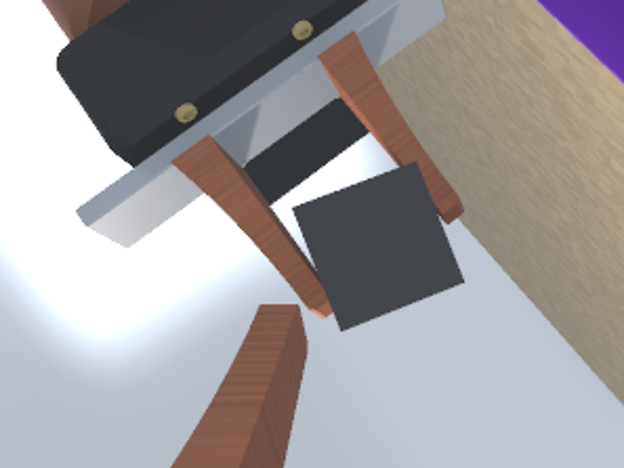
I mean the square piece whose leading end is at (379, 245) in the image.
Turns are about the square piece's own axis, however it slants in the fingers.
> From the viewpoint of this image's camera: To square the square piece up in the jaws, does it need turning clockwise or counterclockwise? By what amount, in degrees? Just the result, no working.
16° counterclockwise
